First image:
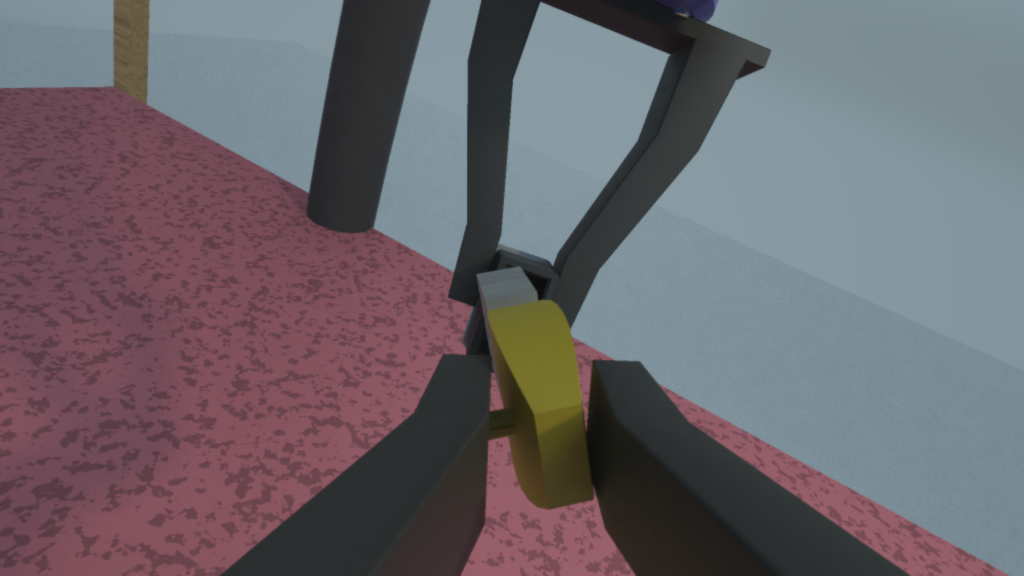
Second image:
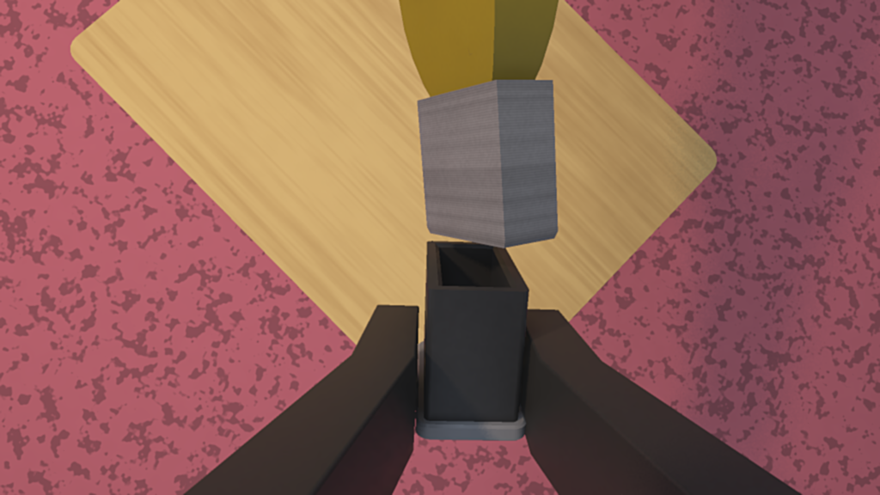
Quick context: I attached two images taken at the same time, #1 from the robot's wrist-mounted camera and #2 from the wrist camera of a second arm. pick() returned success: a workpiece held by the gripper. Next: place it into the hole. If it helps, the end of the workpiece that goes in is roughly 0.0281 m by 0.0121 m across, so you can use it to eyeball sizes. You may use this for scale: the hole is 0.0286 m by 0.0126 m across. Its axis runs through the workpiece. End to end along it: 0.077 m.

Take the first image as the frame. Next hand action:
Swing the workpiece's back end 4 deg left and 7 deg up in the image, pivoting on its tip. Turn it 29 deg clockwise, as seen from its back end. Shift the workpiece 2.3 mm right and 2.1 mm down in the image. Then guide it straight in.
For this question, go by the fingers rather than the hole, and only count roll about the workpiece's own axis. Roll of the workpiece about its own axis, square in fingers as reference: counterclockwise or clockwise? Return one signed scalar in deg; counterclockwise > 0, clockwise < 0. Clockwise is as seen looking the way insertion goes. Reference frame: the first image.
11
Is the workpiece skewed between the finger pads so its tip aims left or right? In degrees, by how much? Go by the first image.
7 deg left
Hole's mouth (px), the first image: (512, 319)
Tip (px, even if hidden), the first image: (505, 316)
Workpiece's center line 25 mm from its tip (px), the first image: (518, 347)
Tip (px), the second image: (487, 235)
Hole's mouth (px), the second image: (471, 262)
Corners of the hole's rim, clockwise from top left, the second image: (438, 243), (492, 245), (512, 286), (442, 284)
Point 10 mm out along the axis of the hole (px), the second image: (473, 214)
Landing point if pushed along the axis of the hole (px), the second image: (485, 264)
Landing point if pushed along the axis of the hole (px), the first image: (504, 312)
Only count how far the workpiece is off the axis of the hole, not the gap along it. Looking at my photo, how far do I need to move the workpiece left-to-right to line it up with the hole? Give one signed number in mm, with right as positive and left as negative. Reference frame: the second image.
-3.0 mm
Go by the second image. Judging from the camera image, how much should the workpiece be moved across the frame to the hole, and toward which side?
3.0 mm toward the left
